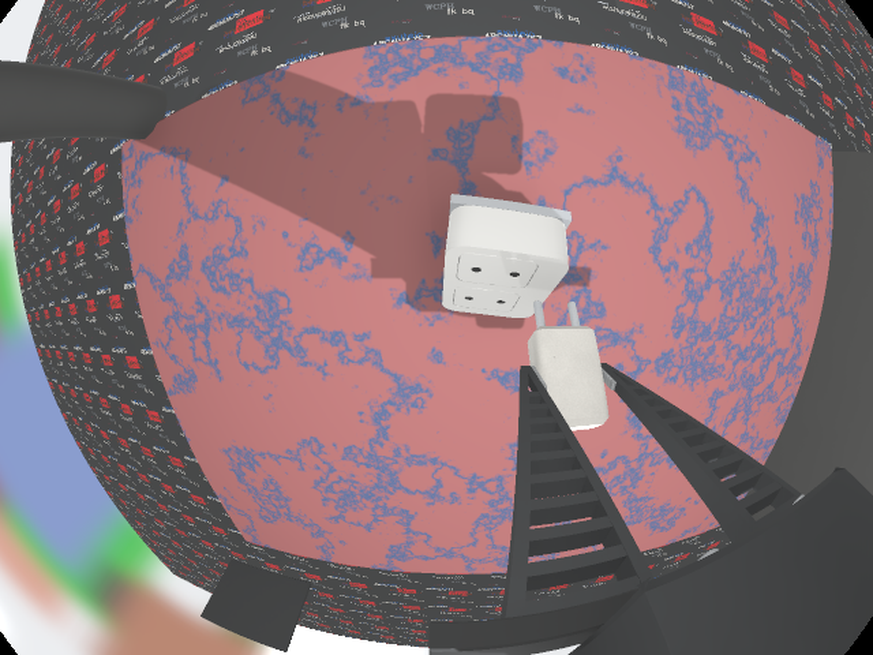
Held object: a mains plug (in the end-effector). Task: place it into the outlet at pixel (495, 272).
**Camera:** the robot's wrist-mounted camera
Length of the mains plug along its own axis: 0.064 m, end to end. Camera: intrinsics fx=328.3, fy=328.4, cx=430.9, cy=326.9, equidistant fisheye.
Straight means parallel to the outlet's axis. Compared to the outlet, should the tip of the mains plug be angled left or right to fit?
Right.
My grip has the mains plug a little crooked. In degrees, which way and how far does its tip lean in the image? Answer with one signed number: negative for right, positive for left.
8.8°
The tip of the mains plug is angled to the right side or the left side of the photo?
It is angled to the left side.
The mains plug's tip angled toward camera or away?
away
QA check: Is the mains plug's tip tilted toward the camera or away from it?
The tip is tilted 6.5° away from the camera.
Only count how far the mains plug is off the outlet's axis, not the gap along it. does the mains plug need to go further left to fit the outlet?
yes
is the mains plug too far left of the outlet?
no
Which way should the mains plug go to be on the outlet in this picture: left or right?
left
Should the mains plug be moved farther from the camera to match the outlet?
No
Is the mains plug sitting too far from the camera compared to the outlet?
Yes
